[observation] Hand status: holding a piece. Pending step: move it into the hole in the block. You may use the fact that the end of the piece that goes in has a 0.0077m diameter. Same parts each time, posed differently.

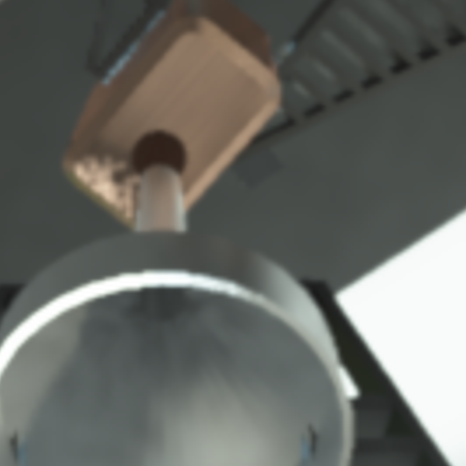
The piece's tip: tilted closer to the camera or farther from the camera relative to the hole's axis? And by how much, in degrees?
0°

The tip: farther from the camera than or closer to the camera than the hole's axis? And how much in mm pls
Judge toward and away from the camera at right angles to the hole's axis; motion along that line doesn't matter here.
Farther, 4 mm

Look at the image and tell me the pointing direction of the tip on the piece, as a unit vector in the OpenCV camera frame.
[0.00, -0.42, 0.91]

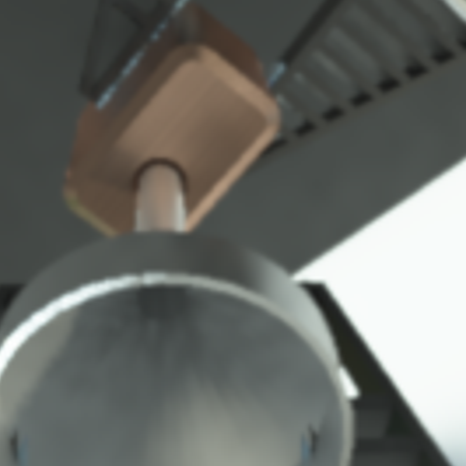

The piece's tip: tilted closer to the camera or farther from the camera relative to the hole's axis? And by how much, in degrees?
0°

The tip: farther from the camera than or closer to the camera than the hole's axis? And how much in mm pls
0 mm

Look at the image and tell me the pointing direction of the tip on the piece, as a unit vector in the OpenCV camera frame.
[0.00, -0.42, 0.91]

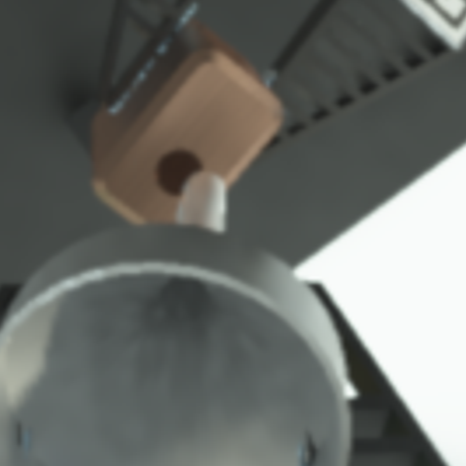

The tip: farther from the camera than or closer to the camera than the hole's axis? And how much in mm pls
Closer, 3 mm

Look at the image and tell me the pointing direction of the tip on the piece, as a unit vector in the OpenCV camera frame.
[0.10, -0.39, 0.91]

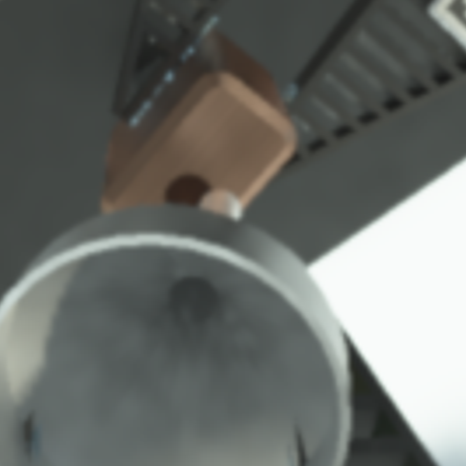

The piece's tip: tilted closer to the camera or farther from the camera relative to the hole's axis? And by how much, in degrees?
Farther, 6°

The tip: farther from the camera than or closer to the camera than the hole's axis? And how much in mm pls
Closer, 4 mm

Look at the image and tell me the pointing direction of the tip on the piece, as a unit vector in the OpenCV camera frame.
[0.14, -0.33, 0.93]

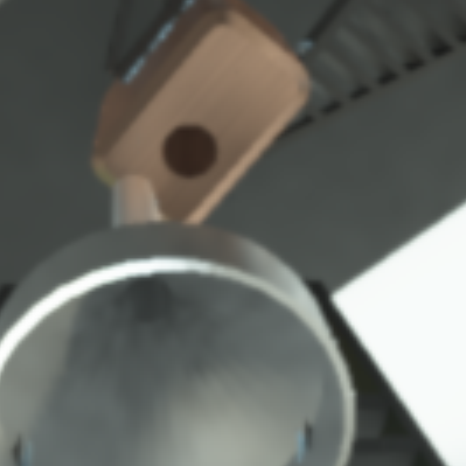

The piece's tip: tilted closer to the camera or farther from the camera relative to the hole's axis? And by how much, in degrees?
Closer, 1°

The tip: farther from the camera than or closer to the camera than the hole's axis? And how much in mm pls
Farther, 7 mm

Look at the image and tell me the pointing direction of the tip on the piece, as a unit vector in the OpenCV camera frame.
[-0.06, -0.39, 0.92]

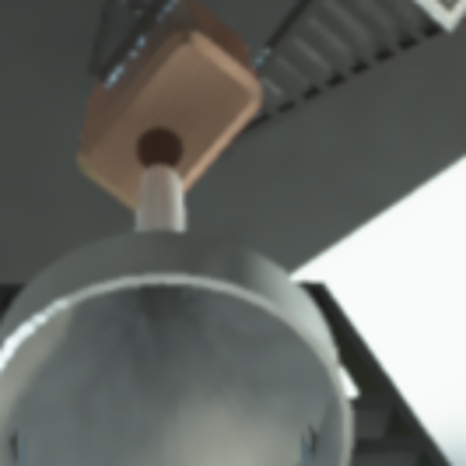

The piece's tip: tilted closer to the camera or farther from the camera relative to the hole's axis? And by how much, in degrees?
0°

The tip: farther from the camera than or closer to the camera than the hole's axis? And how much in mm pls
Closer, 4 mm

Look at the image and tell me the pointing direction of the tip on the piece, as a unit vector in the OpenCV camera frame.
[0.00, -0.42, 0.91]

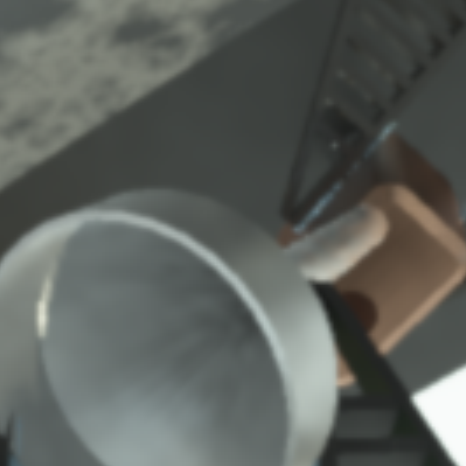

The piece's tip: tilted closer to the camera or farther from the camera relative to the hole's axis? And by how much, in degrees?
Farther, 4°

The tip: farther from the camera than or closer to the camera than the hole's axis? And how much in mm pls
Closer, 16 mm

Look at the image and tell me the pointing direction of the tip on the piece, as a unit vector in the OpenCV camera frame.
[0.50, -0.26, 0.83]

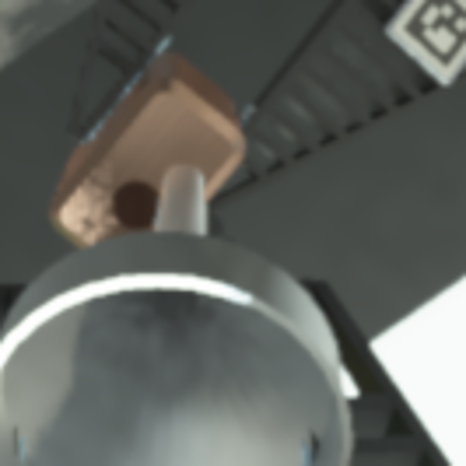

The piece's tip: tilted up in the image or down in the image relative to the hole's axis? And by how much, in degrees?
Up, 6°

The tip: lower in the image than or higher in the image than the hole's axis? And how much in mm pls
Higher, 8 mm

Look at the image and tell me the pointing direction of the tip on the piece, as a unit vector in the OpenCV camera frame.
[0.05, -0.42, 0.90]
